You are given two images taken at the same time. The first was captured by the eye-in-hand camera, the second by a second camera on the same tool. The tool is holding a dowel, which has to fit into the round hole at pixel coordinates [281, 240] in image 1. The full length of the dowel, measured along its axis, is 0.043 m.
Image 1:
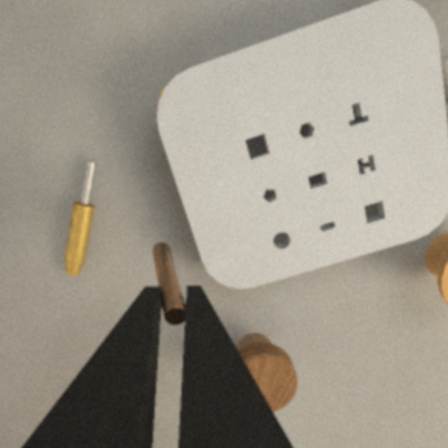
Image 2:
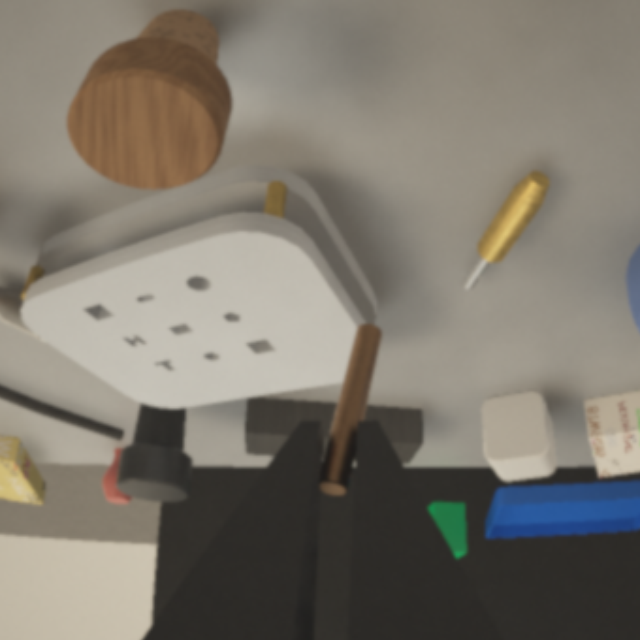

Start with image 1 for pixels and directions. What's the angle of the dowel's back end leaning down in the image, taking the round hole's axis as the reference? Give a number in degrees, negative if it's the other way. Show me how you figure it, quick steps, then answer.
Tip at (161, 250)
30 mm back along its center line: (170, 293)
If it were straight, that would be at (152, 279)
The difference has a component of 14.6 px down in the image
At about 3.24 px/mm, that's 14.6 / 3.24 = 4.5 mm
Its back end leans asin(4.5 / 30) = 9° that way, so its tip points up in the image
So: 9

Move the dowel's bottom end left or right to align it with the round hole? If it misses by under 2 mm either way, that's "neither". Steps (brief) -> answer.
Tip at (161, 250), round hole at (281, 240)
Gap along the axis ≈ 15.4 mm
Pushed straight in, it lands at (164, 239)
Its miss has a component of 117.0 px left
Scale that way ≈ 2.61 px/mm
Offset = 117.0 / 2.61 = 44.8 mm
So: Right

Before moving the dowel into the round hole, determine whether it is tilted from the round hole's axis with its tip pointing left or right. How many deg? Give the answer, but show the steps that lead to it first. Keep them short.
Tip at (161, 250)
30 mm back along its center line: (170, 293)
If it were straight, that would be at (152, 279)
The difference has a component of 18.0 px right
At about 3.46 px/mm, that's 18.0 / 3.46 = 5.2 mm
Its back end leans asin(5.2 / 30) = 10° that way, so its tip points left
So: Left, 10 degrees
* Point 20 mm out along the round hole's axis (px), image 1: (291, 255)
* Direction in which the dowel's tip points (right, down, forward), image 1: [-0.18, -0.50, 0.85]
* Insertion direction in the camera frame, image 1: [0.00, -0.37, 0.93]
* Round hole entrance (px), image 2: (198, 283)
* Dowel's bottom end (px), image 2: (369, 331)
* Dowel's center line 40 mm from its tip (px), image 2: (334, 478)
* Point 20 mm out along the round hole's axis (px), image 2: (187, 349)
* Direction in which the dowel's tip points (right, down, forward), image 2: [0.17, -0.85, 0.50]
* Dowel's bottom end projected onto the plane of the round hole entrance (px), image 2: (370, 279)

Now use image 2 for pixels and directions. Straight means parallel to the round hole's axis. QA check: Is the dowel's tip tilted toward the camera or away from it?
The tip is tilted 7° away from the camera.
